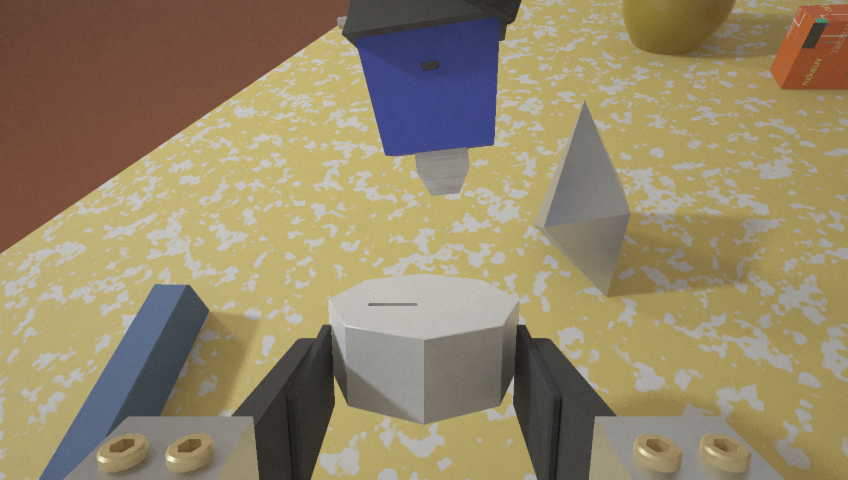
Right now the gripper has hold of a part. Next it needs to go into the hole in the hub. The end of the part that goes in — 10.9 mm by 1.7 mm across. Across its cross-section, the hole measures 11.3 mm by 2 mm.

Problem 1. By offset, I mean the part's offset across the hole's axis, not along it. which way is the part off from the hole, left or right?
right
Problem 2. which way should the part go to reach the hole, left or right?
left
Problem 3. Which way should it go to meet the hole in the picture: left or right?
Left
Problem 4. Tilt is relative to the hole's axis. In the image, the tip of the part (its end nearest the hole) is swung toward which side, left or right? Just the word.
right
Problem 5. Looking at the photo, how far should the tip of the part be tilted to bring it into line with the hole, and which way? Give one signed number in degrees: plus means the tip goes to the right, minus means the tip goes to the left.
-6°
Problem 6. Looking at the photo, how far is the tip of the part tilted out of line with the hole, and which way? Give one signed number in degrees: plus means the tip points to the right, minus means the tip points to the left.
6°
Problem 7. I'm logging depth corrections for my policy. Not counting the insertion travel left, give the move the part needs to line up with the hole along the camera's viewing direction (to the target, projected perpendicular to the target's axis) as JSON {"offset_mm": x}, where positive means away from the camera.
{"offset_mm": 4.8}
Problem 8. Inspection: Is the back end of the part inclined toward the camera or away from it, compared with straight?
The back end is inclined 4° away from the camera.
